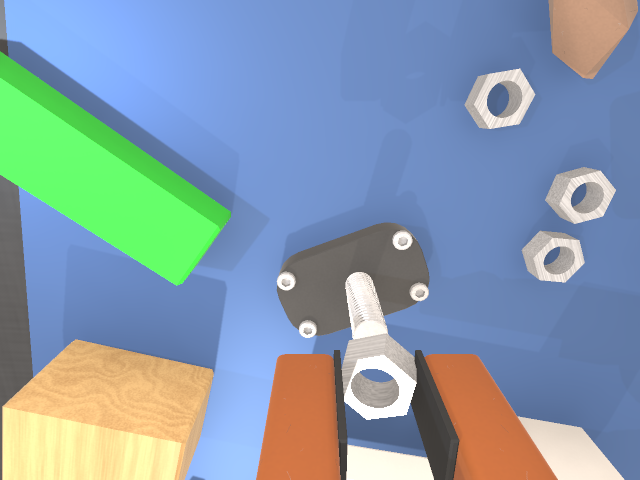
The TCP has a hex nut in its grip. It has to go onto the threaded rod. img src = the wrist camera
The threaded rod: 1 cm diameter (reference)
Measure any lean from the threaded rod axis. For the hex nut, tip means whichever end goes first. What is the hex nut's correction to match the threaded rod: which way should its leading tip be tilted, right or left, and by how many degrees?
Left, 13 degrees
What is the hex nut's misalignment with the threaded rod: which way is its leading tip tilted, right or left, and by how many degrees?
Right, 13 degrees
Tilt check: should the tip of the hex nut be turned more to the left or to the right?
left
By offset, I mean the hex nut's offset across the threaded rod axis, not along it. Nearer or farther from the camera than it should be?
nearer
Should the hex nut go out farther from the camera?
Yes
